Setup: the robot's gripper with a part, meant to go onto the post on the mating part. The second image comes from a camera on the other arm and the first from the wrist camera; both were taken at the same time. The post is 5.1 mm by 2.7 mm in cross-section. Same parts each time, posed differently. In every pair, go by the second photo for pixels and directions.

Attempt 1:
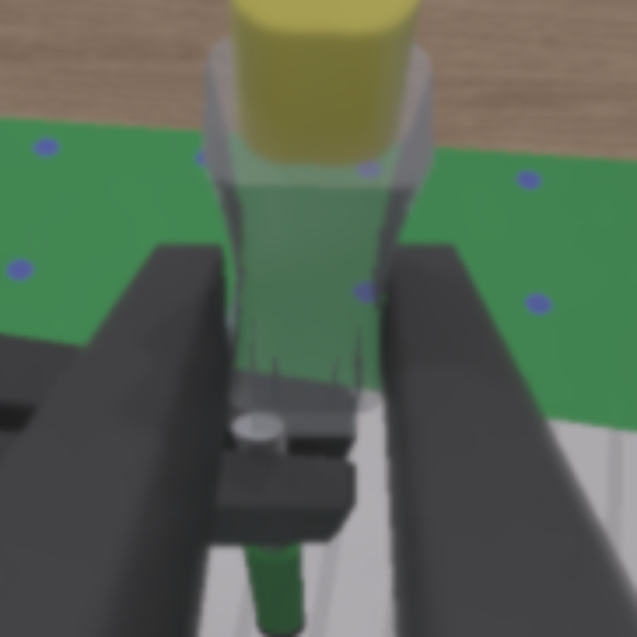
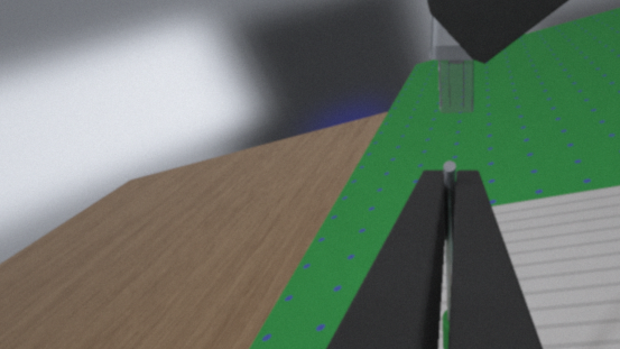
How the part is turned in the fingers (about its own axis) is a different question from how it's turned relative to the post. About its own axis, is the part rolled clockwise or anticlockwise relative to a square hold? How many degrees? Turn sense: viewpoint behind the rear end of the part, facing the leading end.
0 degrees
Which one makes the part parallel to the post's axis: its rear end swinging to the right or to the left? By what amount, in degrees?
0 degrees
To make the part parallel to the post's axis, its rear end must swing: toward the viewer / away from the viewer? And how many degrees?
toward, 1 degree
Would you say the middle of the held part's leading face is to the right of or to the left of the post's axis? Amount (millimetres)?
right, 2 mm
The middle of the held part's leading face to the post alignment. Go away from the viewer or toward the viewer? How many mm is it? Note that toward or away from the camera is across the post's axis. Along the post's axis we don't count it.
toward, 5 mm
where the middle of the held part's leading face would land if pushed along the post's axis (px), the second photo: (457, 156)

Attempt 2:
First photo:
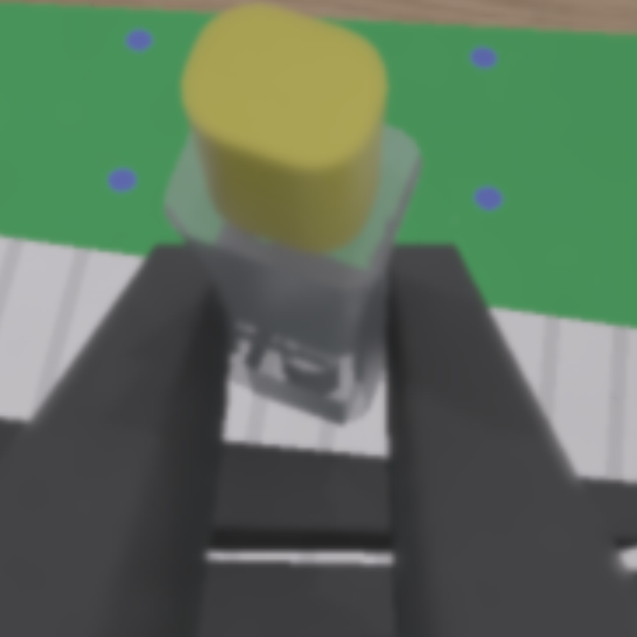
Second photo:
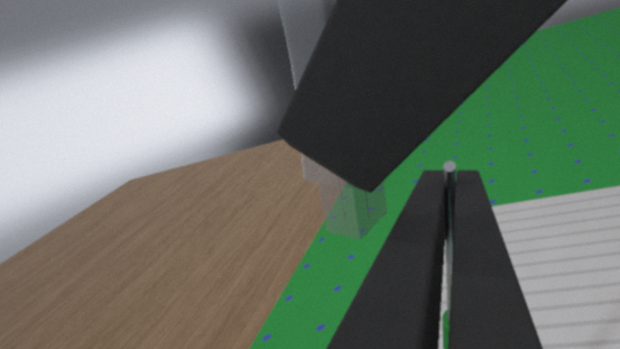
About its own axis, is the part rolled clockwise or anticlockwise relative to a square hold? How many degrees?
clockwise, 20 degrees
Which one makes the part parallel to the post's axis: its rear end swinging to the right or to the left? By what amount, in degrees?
0 degrees
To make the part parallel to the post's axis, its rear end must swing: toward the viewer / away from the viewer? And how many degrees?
0 degrees
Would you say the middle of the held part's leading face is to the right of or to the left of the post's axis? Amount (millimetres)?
left, 19 mm
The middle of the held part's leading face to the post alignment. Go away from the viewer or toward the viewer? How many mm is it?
away, 20 mm
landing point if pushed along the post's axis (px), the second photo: (358, 224)
